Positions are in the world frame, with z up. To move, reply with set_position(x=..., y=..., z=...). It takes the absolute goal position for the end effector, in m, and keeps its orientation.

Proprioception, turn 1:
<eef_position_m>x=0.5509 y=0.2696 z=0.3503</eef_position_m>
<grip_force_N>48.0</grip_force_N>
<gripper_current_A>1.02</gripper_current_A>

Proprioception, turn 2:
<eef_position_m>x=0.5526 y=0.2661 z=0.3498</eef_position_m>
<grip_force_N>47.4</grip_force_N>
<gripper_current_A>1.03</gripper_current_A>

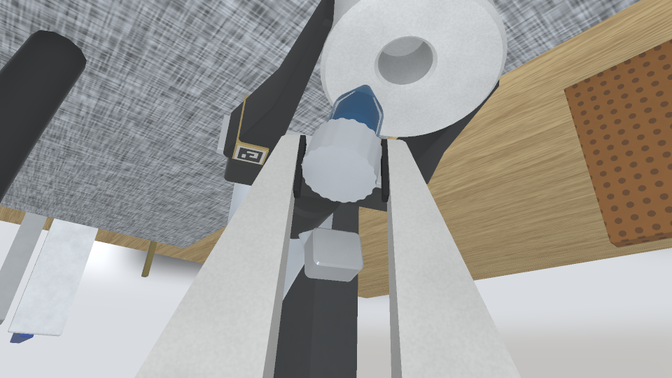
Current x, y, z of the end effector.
x=0.5526 y=0.2661 z=0.3498

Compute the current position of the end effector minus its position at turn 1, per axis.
x=0.0017 y=-0.0035 z=-0.0005
